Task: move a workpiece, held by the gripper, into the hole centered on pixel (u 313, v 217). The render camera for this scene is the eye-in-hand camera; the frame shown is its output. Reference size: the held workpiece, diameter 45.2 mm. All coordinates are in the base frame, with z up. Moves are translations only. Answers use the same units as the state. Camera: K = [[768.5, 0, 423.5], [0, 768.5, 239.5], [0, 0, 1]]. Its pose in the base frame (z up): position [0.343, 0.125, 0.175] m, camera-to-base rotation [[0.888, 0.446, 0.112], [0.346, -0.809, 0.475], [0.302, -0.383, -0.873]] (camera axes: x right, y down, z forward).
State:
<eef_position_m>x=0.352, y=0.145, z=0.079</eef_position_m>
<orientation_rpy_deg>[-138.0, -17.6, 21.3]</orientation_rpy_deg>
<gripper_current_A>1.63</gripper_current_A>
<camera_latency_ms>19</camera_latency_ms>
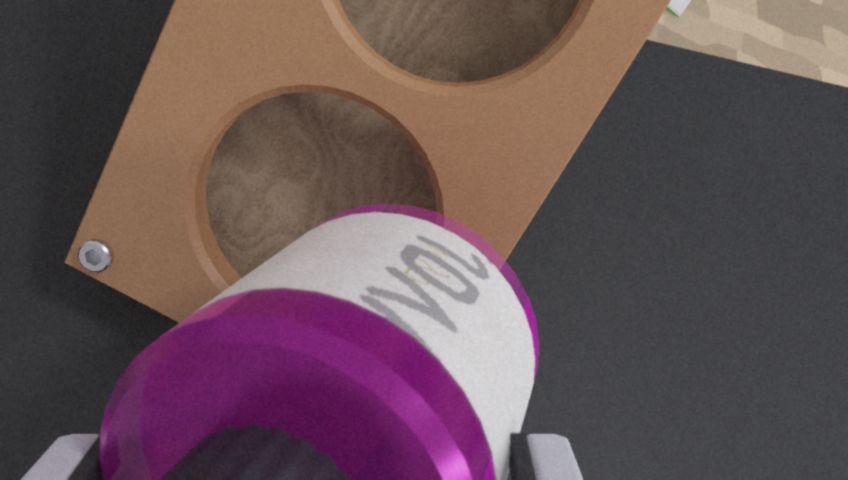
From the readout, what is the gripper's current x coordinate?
0.352 m

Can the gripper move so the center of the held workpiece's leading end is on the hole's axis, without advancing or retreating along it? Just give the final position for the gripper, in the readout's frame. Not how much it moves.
x=0.329, y=0.147, z=0.080
